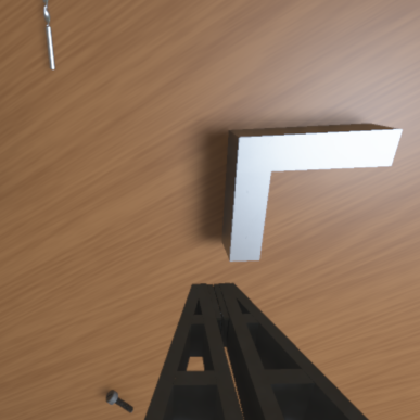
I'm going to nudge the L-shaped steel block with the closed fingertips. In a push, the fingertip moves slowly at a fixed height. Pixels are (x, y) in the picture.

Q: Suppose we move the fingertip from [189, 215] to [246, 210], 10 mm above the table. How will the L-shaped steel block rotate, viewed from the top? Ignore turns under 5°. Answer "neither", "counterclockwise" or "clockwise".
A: counterclockwise
